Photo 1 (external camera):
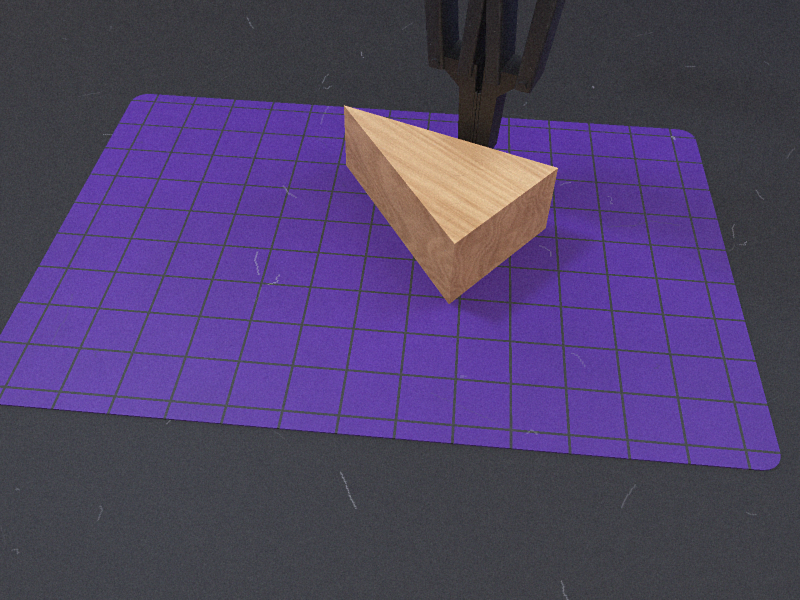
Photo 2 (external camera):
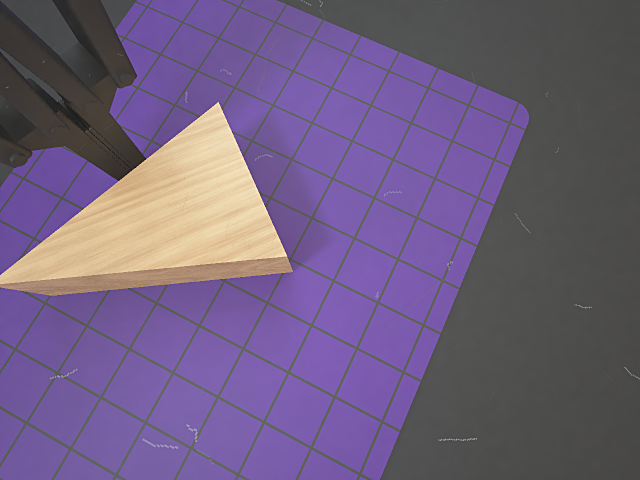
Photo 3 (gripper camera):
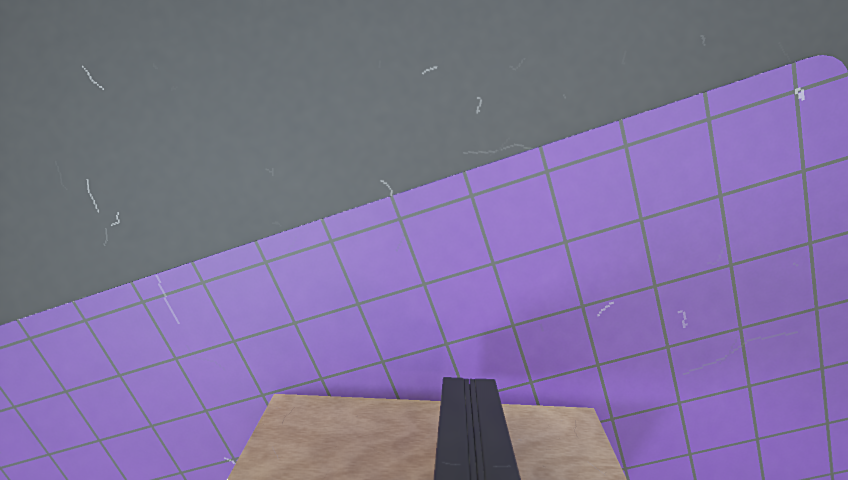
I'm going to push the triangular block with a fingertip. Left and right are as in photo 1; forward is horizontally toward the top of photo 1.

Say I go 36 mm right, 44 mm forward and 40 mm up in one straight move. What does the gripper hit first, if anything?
Nothing
